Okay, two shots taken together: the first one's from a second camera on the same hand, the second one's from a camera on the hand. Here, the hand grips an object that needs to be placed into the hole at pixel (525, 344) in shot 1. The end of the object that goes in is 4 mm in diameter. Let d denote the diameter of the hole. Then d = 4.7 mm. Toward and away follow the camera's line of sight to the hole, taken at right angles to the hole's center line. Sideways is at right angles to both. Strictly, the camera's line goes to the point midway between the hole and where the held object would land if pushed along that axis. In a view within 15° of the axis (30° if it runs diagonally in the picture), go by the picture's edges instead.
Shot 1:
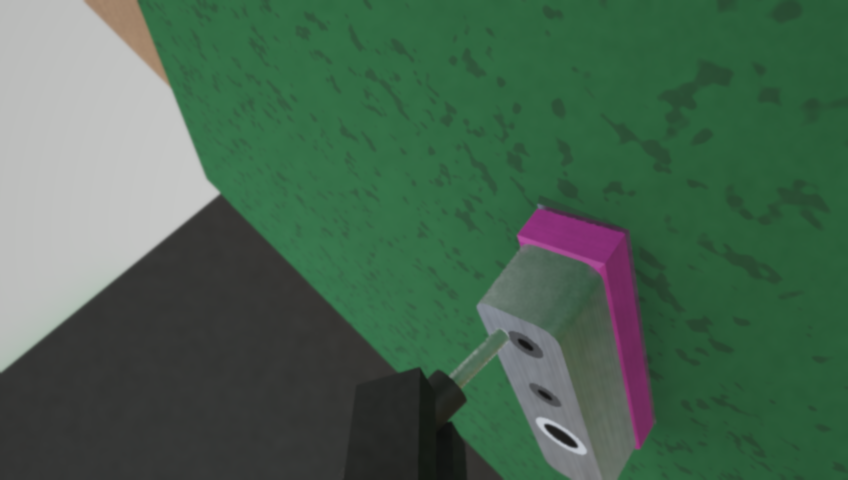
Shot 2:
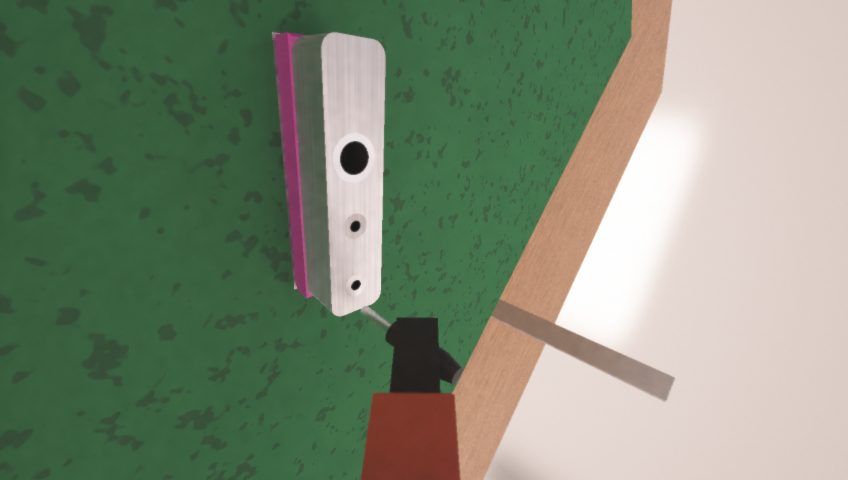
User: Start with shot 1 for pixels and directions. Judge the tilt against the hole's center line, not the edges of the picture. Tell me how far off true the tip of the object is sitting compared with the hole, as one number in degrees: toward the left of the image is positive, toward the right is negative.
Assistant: -8.8°
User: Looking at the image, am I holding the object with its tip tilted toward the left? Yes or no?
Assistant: No
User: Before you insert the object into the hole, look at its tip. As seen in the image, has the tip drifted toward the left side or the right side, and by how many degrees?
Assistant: The right side, 8.8 degrees
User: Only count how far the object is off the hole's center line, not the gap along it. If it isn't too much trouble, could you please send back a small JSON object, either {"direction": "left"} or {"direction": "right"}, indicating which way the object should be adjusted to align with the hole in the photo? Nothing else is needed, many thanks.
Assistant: {"direction": "right"}
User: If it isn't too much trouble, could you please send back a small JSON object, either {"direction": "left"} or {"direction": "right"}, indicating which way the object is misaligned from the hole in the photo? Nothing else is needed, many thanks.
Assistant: {"direction": "left"}
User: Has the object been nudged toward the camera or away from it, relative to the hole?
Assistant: Toward it
